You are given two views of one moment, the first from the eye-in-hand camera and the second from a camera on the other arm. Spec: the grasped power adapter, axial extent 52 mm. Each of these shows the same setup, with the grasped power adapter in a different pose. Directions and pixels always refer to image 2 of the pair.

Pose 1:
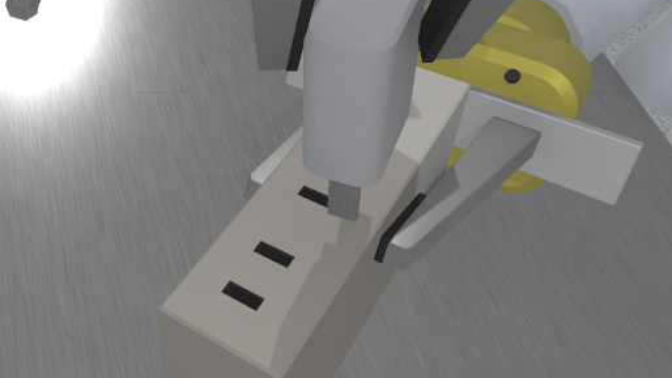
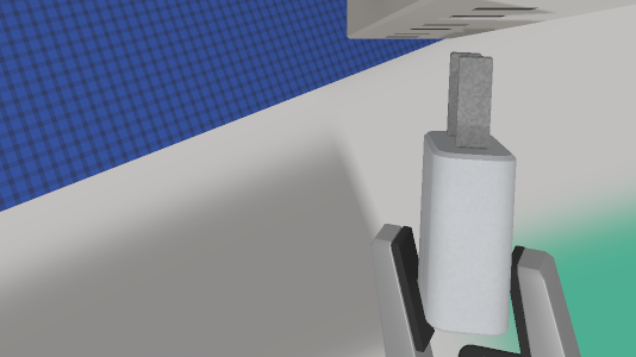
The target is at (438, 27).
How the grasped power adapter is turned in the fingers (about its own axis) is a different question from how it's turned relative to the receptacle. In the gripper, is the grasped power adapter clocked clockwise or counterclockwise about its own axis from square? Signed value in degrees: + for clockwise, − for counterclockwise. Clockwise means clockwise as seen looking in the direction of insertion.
30.0

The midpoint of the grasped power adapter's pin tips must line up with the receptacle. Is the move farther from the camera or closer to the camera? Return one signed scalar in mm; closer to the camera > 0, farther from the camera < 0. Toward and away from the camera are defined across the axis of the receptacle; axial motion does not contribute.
8.1

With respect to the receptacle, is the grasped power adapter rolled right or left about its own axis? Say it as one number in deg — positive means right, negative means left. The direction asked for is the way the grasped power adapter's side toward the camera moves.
-6.6

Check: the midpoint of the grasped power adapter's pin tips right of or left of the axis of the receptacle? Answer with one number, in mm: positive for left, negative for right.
-6.3

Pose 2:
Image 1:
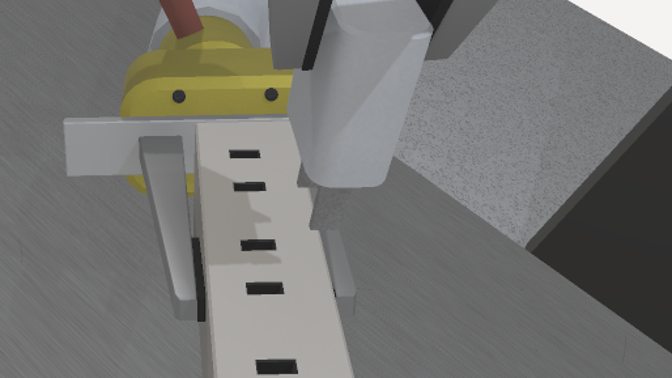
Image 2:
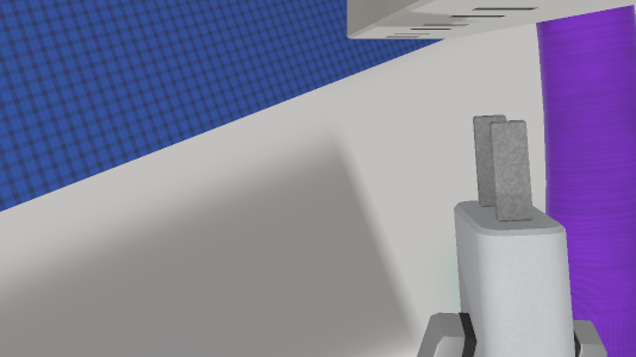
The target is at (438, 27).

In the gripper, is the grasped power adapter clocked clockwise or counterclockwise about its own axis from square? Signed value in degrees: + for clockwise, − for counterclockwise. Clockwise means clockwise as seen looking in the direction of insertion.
-2.8

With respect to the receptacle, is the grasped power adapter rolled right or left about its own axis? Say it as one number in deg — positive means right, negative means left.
-2.8

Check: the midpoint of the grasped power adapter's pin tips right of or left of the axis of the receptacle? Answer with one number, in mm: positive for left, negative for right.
-10.9

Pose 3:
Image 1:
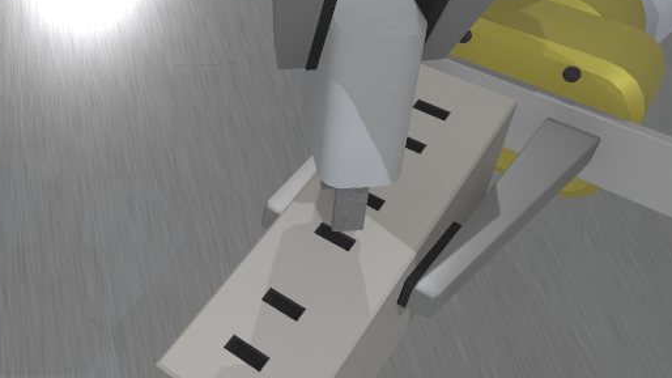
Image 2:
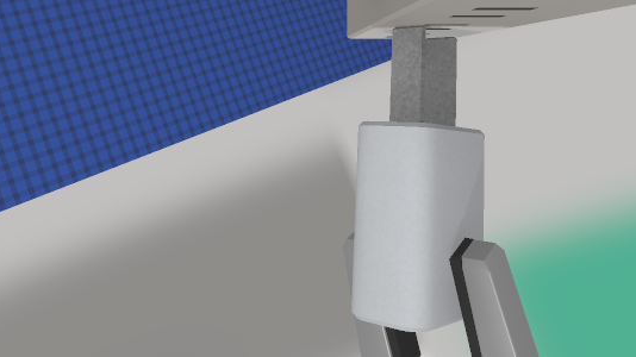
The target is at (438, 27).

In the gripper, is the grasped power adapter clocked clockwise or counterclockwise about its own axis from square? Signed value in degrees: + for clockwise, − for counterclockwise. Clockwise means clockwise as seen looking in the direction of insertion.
0.0

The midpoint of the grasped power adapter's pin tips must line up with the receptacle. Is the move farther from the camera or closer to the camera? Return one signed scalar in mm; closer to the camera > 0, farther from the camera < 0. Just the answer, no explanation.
-0.7

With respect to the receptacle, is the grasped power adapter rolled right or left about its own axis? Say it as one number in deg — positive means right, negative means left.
-40.6

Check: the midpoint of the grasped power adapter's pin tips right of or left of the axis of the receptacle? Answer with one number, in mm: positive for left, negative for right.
2.4

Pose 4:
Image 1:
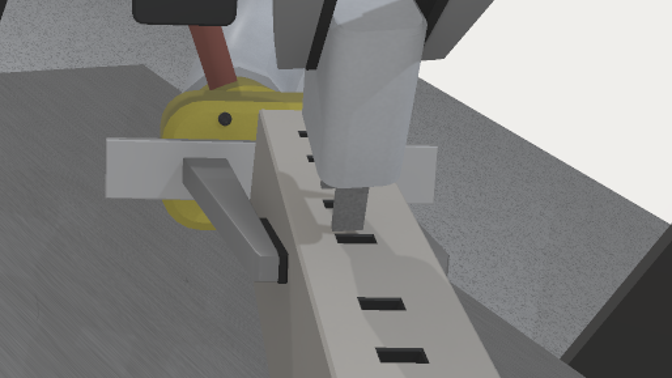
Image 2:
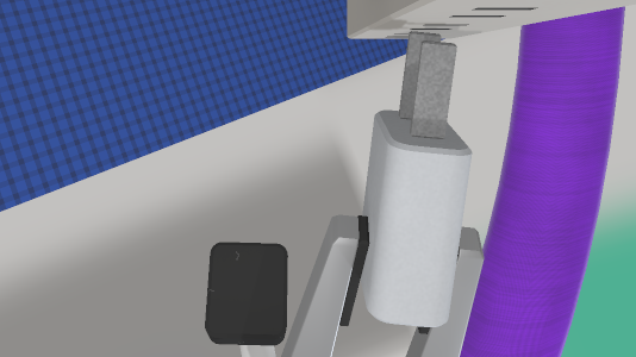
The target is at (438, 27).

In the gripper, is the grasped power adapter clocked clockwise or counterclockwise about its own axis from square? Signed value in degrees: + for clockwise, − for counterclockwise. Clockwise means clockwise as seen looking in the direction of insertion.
0.0

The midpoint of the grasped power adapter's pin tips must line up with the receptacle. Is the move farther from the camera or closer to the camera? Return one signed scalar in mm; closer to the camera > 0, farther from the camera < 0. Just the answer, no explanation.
-2.2

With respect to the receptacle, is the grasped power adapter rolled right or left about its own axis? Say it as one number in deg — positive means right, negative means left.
-0.1

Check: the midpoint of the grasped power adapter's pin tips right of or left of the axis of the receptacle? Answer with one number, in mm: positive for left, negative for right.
1.1

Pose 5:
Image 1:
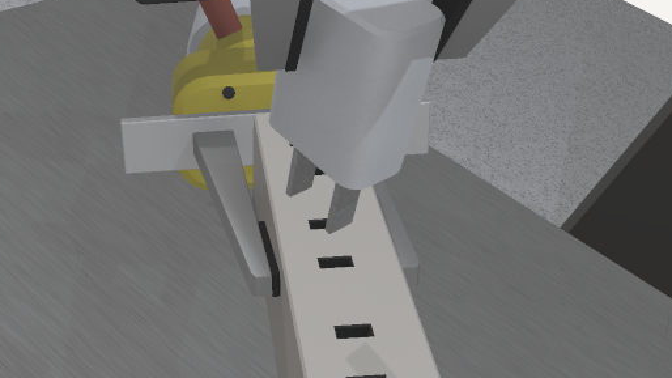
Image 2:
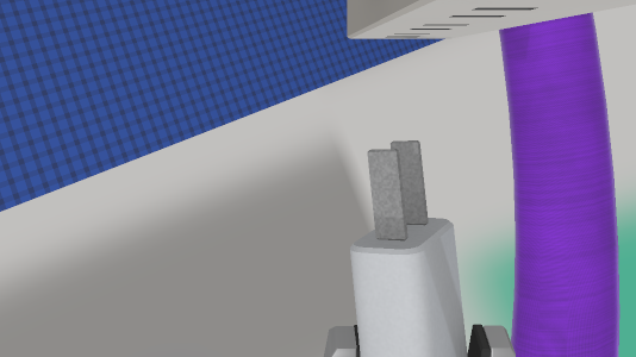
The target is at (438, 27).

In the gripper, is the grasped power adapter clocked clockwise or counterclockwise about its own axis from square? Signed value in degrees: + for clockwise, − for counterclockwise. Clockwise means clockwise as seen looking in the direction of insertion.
-31.3

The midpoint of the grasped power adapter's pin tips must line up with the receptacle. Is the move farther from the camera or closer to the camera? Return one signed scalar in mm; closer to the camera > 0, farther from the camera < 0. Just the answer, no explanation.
10.2

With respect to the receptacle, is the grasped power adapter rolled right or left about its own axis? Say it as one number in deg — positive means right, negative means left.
-30.7

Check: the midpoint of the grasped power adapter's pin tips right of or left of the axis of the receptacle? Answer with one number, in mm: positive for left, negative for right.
8.9
